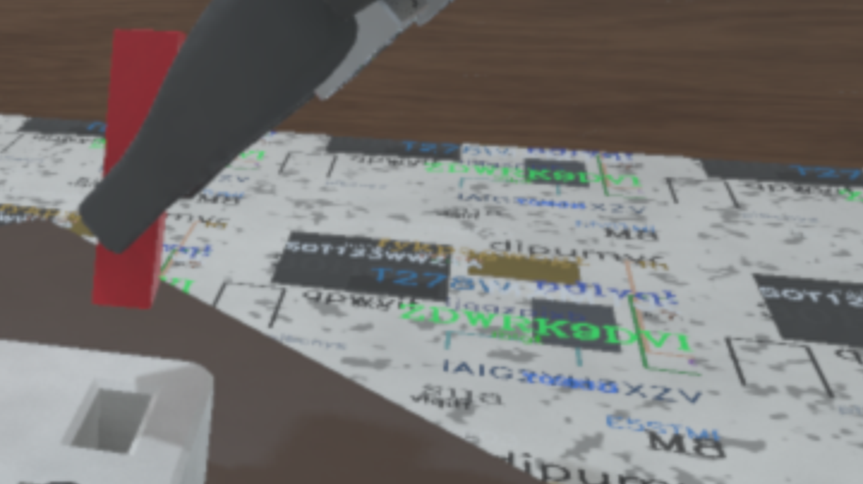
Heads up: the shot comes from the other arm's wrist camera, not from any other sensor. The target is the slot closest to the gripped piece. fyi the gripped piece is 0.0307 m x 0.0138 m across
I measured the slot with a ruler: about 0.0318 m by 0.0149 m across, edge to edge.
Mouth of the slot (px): (112, 414)
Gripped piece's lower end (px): (127, 293)
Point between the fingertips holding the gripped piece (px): (133, 206)
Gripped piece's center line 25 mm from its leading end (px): (136, 189)
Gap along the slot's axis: 32 mm
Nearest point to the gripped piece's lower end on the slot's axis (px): (116, 303)
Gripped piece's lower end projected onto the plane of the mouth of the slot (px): (122, 403)
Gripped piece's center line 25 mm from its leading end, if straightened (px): (130, 194)
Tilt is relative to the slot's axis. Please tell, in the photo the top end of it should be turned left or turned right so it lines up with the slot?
left
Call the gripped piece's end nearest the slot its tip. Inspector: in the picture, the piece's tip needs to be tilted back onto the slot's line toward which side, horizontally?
Right
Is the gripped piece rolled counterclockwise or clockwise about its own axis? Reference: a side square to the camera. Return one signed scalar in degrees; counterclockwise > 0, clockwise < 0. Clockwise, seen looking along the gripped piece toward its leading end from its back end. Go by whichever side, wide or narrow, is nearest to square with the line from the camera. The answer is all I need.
-4
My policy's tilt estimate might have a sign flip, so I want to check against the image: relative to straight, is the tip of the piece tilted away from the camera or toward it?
The tip is tilted toward the camera.
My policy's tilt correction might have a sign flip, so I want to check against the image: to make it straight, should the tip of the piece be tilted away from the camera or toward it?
The tip should be tilted away from the camera.
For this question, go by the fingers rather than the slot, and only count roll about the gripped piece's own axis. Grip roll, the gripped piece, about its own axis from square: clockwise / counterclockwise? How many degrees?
21 deg counterclockwise
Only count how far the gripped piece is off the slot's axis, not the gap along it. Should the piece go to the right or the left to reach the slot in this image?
The left
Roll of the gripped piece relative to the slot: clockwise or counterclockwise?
Counterclockwise
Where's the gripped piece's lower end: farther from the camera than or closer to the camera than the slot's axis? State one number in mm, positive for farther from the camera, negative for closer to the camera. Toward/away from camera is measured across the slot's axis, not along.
+6
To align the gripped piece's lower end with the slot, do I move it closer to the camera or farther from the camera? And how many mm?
6 mm closer
